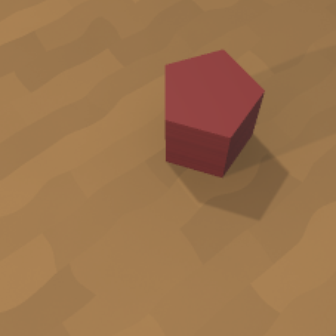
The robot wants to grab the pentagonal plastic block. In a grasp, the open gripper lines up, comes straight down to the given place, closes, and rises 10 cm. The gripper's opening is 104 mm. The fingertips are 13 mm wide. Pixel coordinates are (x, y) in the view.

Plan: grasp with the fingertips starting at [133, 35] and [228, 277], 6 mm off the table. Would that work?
Yes
